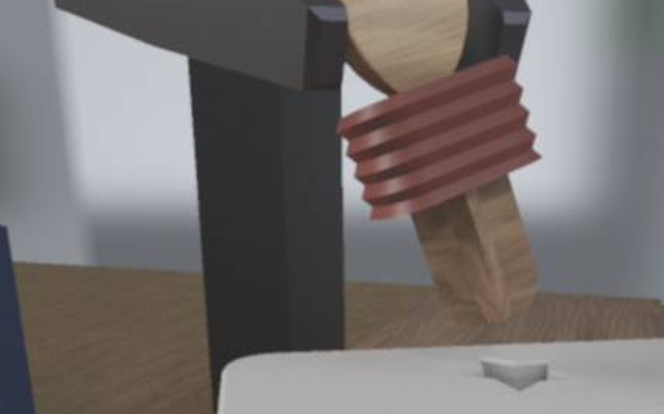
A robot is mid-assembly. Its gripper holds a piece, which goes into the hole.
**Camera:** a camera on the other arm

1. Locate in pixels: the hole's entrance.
[516, 371]

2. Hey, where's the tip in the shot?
[495, 314]

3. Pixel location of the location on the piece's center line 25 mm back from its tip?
[450, 175]

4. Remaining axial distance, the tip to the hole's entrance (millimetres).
10.9 mm

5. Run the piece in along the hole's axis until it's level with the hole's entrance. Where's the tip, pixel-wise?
[492, 373]

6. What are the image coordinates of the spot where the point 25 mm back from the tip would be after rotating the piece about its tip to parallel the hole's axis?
[503, 166]

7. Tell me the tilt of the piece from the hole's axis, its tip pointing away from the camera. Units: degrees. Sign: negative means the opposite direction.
6

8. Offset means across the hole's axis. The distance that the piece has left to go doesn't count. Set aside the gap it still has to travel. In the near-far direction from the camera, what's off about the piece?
It's too near the camera.

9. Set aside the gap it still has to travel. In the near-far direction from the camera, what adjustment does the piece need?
Move it farther from the camera.

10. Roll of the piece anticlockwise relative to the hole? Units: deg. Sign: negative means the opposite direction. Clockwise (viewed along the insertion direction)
11

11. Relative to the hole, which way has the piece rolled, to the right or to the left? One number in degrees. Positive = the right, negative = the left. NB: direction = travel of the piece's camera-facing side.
11

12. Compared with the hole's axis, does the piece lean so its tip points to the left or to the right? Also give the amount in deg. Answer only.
20° right

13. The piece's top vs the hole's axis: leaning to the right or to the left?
Left
